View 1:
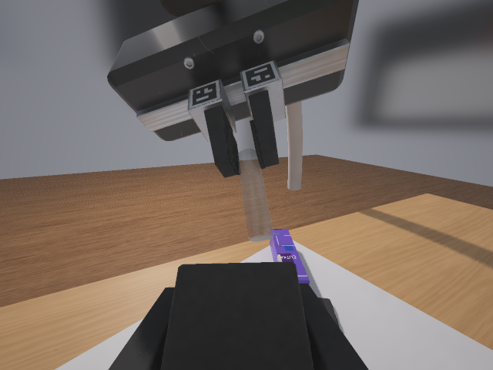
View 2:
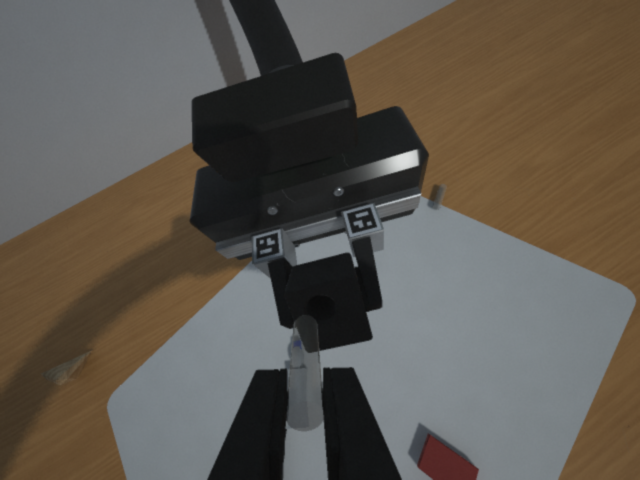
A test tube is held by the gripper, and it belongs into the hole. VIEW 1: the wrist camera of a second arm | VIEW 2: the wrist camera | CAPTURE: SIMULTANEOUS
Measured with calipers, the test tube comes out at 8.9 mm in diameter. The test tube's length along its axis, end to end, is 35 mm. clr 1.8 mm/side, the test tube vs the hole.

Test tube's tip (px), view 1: [261, 238]
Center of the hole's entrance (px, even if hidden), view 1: [245, 270]
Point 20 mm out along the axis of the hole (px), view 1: [244, 211]
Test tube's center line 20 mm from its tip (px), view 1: [252, 186]
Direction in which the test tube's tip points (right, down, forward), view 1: [0.13, 0.85, -0.51]
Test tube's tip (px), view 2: [305, 324]
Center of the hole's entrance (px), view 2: [321, 309]
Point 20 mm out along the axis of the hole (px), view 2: [320, 346]
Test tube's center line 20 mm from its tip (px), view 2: [305, 365]
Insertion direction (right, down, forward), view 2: [0.02, -0.33, 0.94]
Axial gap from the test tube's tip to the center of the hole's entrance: 9 mm
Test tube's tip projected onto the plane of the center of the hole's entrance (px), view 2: [307, 309]
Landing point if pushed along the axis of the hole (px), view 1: [263, 269]
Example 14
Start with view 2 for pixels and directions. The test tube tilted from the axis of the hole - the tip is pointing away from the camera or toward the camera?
Away
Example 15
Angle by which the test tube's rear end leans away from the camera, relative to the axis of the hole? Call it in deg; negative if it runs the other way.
-5
